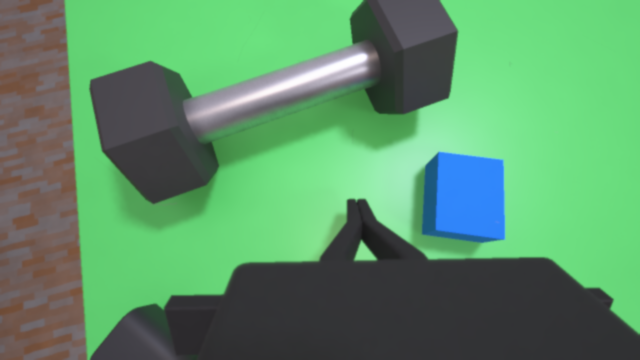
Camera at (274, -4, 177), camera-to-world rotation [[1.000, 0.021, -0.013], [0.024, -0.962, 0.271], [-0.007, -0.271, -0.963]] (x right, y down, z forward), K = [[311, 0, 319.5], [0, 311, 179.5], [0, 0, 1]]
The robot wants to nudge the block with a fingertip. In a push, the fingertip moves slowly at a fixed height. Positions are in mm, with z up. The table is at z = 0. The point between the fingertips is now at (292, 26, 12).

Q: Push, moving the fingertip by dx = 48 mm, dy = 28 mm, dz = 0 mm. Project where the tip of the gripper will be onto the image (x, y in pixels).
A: (441, 162)

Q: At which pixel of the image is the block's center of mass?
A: (461, 198)

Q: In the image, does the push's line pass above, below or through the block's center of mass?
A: Above it

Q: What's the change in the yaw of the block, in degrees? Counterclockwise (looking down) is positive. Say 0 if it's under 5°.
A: -21

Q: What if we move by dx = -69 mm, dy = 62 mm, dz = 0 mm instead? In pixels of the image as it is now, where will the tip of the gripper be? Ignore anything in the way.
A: (238, 104)

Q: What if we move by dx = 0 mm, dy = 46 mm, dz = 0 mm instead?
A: (355, 129)

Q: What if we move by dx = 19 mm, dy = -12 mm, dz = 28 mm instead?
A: (407, 225)
